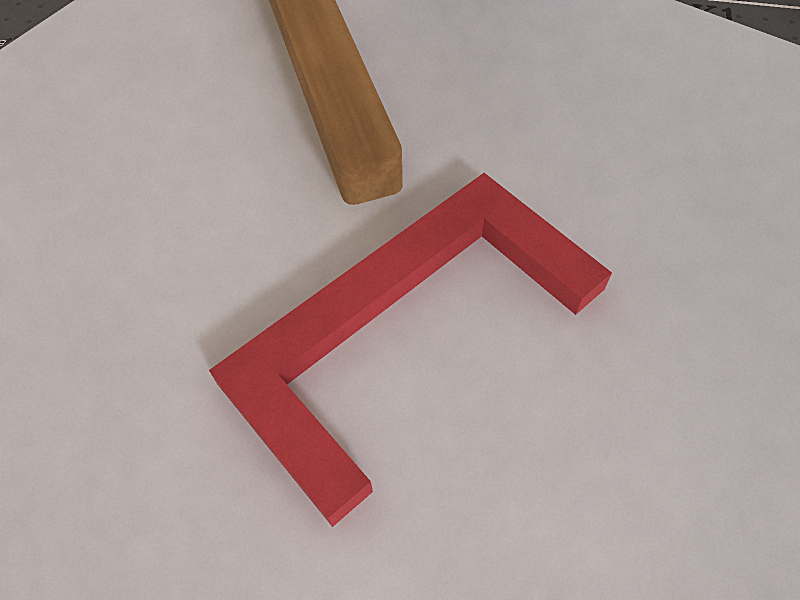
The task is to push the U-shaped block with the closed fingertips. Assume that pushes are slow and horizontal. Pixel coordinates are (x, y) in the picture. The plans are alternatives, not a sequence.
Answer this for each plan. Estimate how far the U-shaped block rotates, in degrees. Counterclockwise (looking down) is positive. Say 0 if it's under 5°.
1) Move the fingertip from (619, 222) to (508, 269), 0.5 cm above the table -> 0
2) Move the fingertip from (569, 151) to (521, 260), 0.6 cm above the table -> -9
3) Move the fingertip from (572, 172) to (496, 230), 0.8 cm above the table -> 0
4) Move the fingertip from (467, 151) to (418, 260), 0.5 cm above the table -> -12
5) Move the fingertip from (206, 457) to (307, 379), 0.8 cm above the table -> 0
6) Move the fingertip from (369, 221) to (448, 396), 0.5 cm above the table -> -32
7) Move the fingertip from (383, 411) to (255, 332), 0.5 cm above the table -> -17
